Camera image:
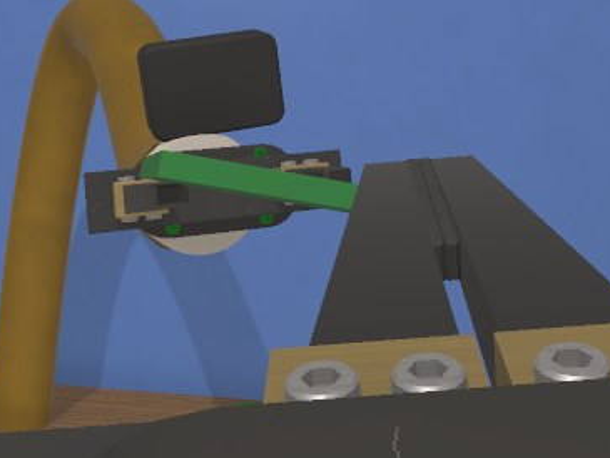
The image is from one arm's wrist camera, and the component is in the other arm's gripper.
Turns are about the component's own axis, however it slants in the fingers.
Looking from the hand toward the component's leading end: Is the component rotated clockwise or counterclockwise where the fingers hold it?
Counterclockwise
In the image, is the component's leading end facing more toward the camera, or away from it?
Toward
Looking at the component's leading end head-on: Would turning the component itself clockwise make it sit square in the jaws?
No
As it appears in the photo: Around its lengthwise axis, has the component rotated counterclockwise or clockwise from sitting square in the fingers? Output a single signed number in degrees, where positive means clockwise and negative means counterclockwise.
15.2
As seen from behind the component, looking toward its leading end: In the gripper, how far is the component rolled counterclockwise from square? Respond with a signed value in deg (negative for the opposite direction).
15.2
